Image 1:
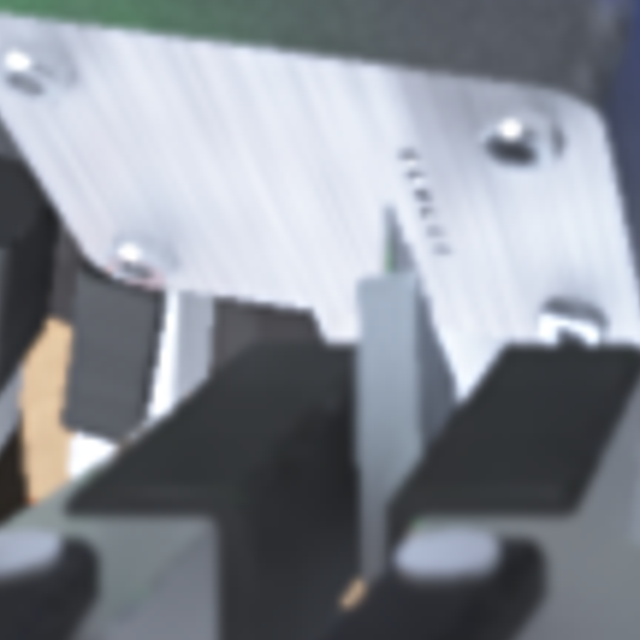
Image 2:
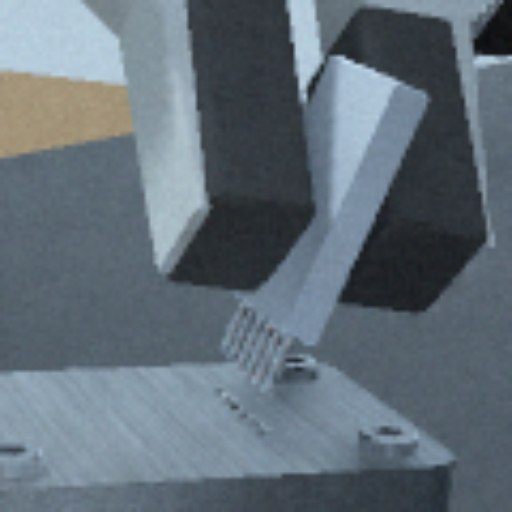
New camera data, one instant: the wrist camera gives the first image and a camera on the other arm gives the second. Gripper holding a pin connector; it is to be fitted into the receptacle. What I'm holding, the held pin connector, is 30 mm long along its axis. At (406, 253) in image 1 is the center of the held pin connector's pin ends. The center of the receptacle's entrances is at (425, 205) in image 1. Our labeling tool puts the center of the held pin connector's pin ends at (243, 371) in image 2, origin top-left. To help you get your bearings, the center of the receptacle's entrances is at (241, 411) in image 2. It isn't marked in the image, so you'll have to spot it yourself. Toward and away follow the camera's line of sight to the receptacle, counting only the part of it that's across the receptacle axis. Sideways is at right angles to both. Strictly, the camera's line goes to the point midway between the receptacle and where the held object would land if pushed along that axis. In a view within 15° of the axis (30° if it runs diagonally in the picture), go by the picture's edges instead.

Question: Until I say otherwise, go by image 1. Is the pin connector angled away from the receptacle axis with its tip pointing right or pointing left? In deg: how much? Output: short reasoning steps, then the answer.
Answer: Tip at (406, 253)
10 mm back along its center line: (411, 387)
If it were straight, that would be at (353, 387)
The difference has a component of 54.4 px right
At about 15.28 px/mm, that's 54.4 / 15.28 = 3.6 mm
Its rear end leans asin(3.6 / 10) = 21° that way, so its tip points left
Answer: left, 21°

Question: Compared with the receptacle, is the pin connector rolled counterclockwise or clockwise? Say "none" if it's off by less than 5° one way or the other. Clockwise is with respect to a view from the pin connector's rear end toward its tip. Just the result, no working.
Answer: none

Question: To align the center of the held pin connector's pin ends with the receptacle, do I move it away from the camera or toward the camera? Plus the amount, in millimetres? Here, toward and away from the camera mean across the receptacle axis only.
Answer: 0.0 mm
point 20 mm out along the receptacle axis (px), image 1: (318, 477)
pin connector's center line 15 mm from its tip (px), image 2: (310, 225)
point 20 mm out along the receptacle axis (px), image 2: (253, 202)
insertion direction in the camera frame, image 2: [-0.03, 0.94, 0.33]
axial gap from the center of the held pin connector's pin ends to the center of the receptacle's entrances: 3.9 mm
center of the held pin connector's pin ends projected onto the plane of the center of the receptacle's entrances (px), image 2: (241, 411)
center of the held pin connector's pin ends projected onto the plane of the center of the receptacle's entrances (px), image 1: (425, 205)

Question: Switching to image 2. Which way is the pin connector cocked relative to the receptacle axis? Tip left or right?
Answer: left

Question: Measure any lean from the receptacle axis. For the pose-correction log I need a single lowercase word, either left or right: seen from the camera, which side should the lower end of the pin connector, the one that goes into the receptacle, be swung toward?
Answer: right
